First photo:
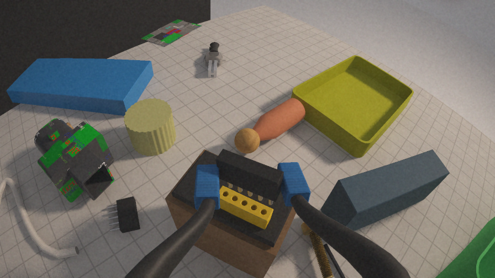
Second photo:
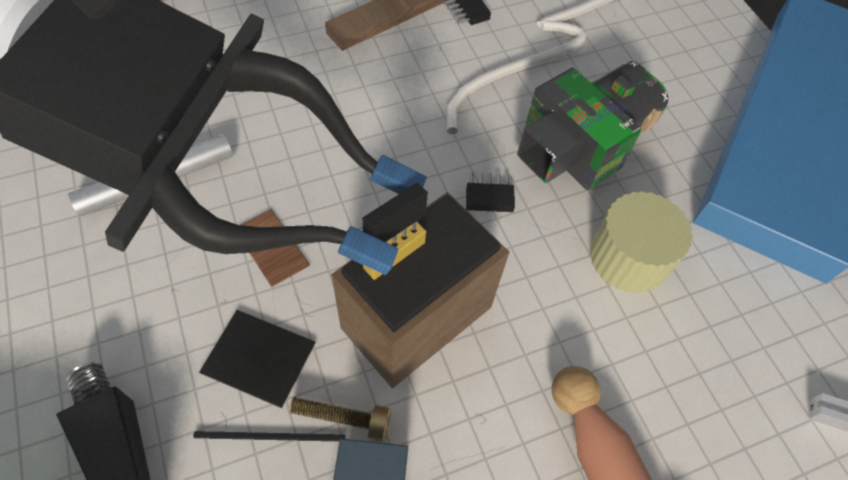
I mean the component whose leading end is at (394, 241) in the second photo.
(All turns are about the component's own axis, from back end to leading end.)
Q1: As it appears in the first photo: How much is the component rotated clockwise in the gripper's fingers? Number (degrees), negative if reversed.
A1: 31

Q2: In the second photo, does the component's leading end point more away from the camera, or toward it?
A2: away

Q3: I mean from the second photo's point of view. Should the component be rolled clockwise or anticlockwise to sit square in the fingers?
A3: anticlockwise

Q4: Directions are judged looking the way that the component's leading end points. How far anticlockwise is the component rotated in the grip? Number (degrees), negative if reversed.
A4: -31

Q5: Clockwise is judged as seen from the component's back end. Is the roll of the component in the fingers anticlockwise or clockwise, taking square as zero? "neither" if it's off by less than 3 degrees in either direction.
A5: clockwise
